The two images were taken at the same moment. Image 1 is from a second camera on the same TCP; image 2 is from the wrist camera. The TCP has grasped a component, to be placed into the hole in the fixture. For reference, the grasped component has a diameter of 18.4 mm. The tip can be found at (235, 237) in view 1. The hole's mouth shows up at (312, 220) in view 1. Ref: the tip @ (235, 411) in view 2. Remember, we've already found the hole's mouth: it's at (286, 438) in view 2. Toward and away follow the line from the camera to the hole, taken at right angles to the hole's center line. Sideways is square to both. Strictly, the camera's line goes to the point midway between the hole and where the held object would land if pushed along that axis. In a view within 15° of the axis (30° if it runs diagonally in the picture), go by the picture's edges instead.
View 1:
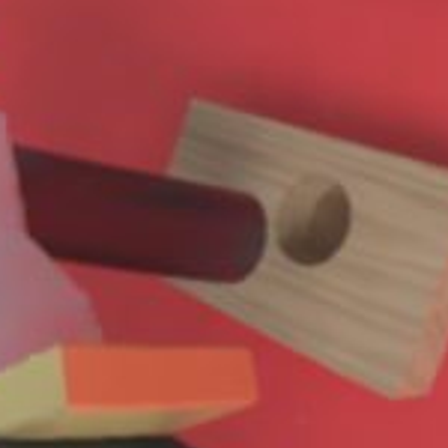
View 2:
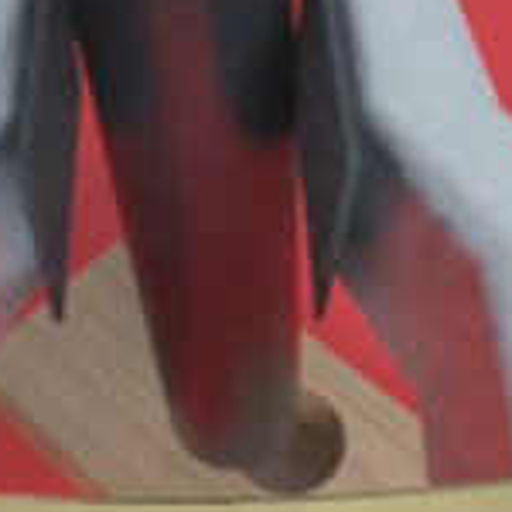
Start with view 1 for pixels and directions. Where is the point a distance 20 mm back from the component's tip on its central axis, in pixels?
(153, 224)
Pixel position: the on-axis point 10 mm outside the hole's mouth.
(284, 214)
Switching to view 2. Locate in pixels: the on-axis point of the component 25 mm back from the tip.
(223, 316)
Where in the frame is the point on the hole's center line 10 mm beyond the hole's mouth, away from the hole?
(297, 415)
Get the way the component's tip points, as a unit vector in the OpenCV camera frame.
[0.11, 0.74, 0.66]
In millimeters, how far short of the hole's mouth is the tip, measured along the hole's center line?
14.0 mm
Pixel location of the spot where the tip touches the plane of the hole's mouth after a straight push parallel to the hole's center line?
(224, 444)
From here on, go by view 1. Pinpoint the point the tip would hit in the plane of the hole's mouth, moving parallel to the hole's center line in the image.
(276, 244)
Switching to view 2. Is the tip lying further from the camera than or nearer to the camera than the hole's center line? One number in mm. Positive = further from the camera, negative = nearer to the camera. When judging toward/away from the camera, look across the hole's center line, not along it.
-4.5
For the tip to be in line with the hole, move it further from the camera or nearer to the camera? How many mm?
further, 4.5 mm
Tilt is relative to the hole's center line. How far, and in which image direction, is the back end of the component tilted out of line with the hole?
10.7° to the left
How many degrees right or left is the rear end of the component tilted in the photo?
10.7° left.
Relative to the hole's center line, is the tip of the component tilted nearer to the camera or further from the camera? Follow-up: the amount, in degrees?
nearer, 1.3 degrees
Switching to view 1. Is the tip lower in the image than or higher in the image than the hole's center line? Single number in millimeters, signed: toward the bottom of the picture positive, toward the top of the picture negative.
6.0
